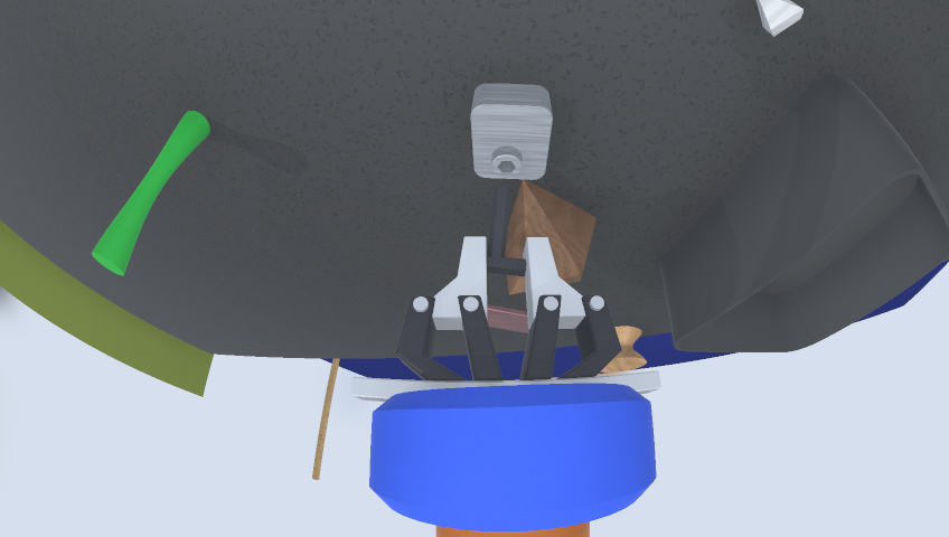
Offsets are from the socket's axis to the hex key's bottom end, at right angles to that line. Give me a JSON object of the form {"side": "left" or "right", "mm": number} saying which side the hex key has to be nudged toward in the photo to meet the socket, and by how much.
{"side": "right", "mm": 1.2}

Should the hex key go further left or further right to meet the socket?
right

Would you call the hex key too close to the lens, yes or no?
No

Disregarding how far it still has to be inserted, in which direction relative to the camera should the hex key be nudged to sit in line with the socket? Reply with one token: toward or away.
toward

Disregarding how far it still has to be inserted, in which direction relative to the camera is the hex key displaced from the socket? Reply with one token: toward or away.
away

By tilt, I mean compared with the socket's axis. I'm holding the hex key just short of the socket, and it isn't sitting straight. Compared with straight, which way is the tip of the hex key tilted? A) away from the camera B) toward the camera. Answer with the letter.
B

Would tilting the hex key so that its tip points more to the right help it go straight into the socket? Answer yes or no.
no
